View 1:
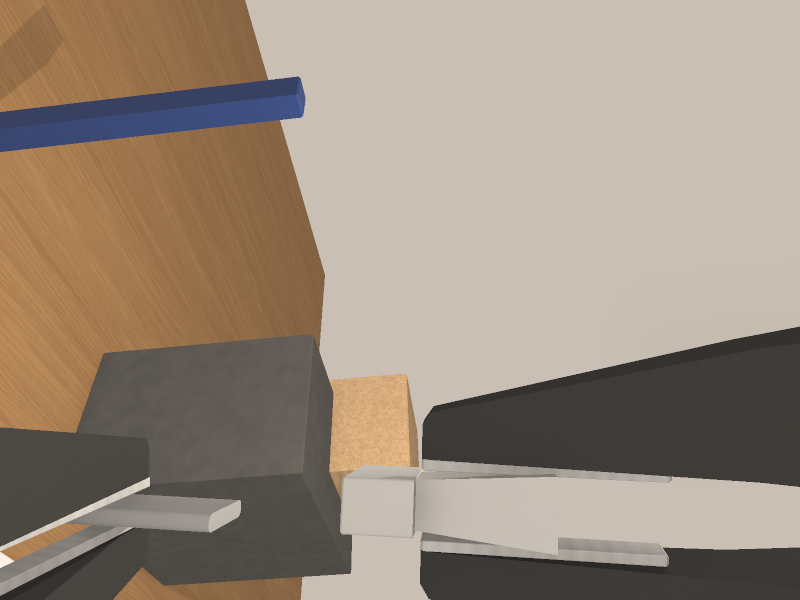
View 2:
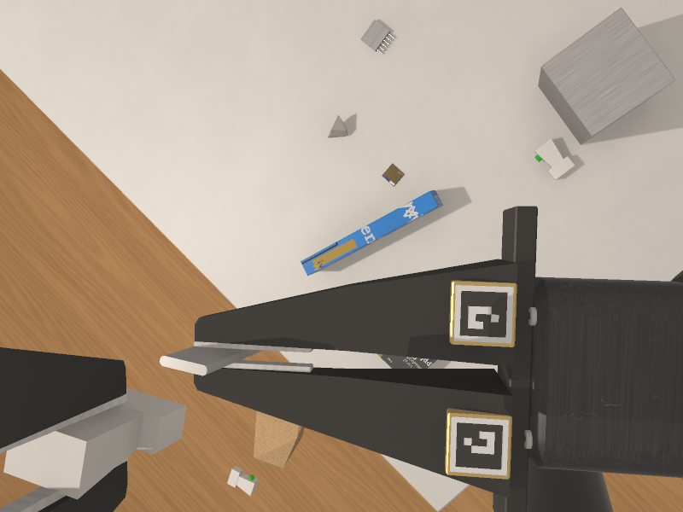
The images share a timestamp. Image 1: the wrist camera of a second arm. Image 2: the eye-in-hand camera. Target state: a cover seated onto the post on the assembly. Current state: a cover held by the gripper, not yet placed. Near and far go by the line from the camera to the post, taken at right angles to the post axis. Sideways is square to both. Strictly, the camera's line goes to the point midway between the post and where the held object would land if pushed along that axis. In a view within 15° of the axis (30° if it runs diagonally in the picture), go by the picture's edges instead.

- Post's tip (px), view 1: (225, 515)
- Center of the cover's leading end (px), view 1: (352, 496)
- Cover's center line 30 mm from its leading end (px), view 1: (542, 506)
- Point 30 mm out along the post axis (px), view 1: (399, 525)
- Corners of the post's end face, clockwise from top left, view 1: (209, 514), (241, 498), (240, 515), (208, 534)
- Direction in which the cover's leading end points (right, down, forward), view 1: [-0.99, -0.02, 0.10]
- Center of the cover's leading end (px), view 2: (147, 411)
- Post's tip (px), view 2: (183, 365)
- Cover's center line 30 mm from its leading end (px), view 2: (49, 455)
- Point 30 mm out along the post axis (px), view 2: (111, 391)
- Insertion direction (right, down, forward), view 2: [0.26, 0.00, 0.97]
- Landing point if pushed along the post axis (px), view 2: (197, 388)
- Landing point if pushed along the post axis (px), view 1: (216, 488)
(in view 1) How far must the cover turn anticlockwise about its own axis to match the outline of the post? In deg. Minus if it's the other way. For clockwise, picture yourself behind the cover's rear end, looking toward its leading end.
2
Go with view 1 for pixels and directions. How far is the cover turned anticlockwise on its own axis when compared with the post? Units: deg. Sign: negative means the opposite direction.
-2
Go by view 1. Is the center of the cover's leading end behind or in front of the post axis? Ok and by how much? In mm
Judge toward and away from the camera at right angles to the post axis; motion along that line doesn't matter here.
In front, 6.2 mm
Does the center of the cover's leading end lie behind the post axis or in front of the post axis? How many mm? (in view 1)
In front, 6.2 mm
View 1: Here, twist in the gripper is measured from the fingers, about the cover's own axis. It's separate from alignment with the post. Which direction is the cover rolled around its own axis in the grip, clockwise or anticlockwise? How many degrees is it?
Clockwise, 12°
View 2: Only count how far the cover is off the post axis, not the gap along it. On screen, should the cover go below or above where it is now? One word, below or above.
above
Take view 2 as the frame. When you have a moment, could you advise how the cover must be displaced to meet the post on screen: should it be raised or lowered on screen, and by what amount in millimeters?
Raised, 7.3 mm
